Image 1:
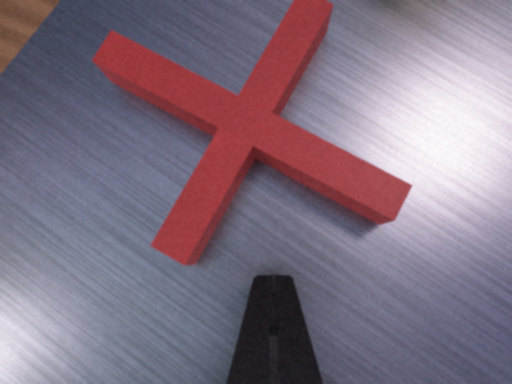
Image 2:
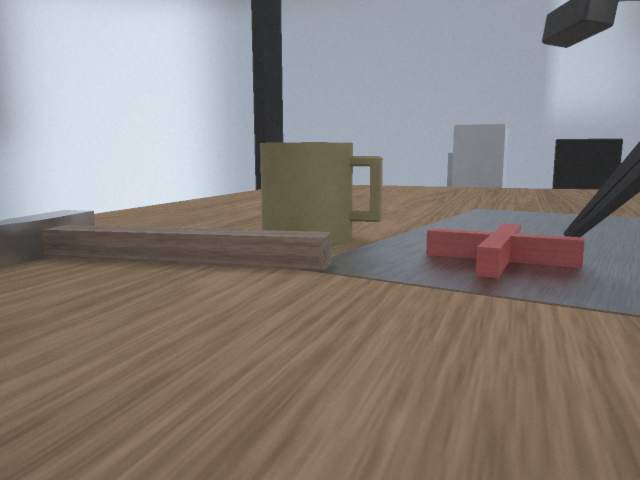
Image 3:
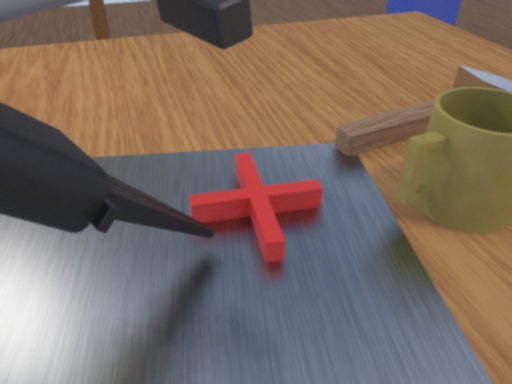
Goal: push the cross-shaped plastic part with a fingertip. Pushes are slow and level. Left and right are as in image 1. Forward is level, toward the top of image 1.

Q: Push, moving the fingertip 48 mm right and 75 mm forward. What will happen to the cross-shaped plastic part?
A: It slides, and turns counterclockwise by about 40° (seen from above).
